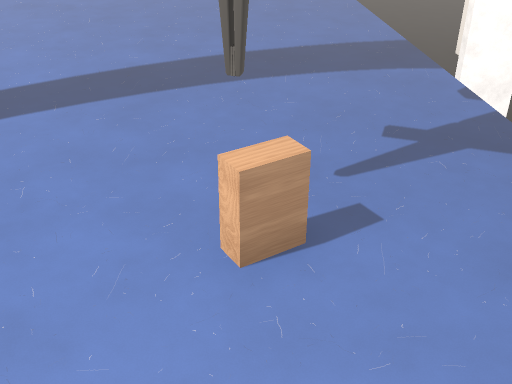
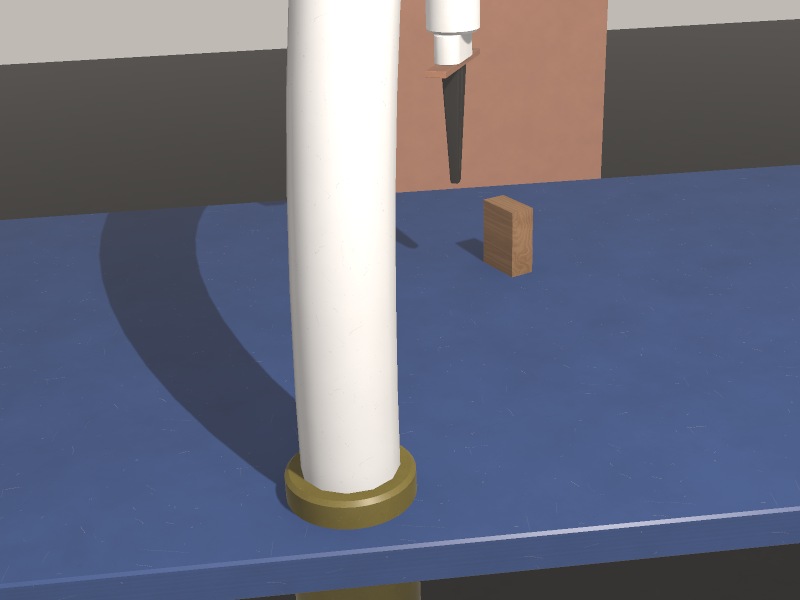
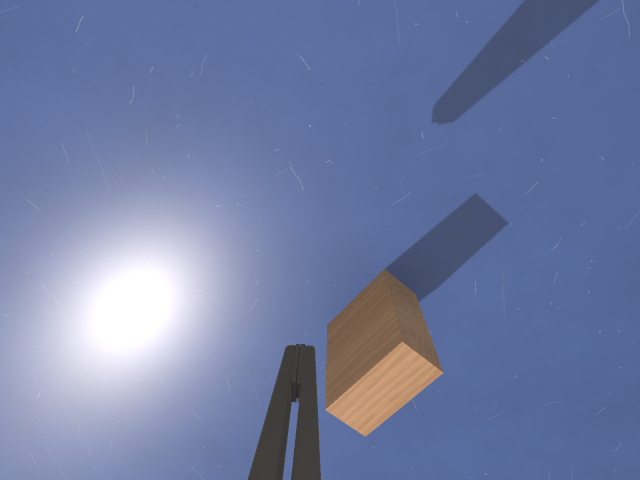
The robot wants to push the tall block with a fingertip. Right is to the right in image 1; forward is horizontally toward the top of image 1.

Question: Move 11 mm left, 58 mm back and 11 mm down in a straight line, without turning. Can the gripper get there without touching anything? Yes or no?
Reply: Yes
